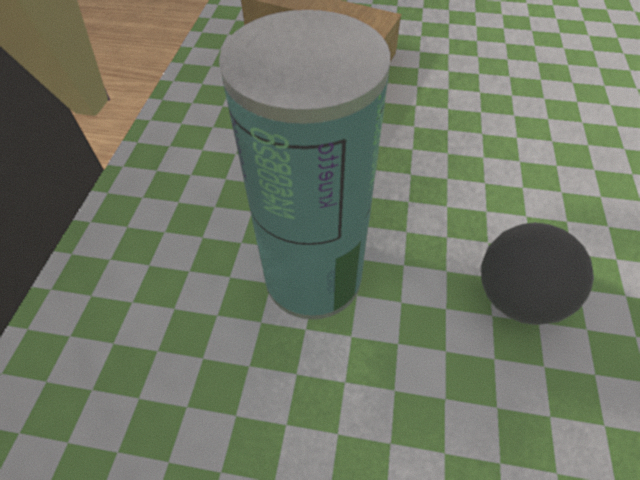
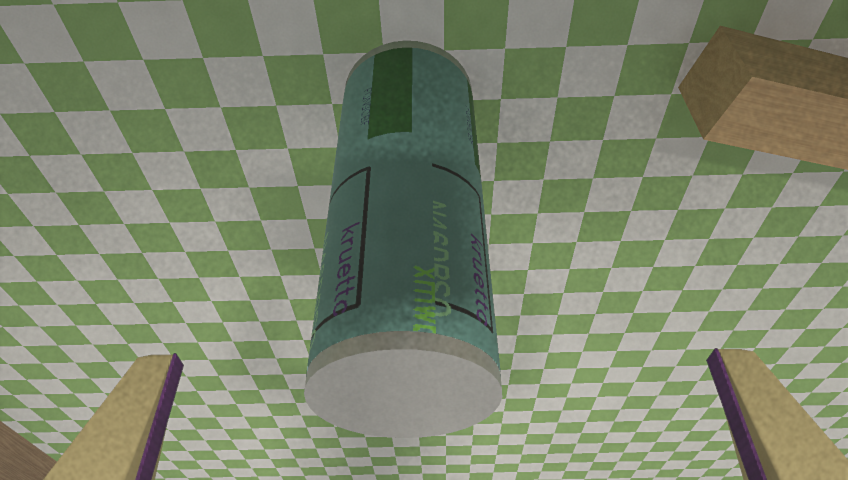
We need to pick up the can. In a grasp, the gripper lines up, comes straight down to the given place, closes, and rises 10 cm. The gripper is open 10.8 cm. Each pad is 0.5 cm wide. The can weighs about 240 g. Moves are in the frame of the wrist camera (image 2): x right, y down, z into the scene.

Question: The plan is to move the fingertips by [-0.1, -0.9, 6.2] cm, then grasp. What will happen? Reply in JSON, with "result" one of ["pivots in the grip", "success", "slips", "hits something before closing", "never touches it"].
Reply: {"result": "success"}

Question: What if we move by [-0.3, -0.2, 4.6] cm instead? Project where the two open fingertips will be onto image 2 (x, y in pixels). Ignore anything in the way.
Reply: [238, 319] and [620, 315]

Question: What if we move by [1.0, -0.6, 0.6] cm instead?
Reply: [240, 325] and [743, 320]
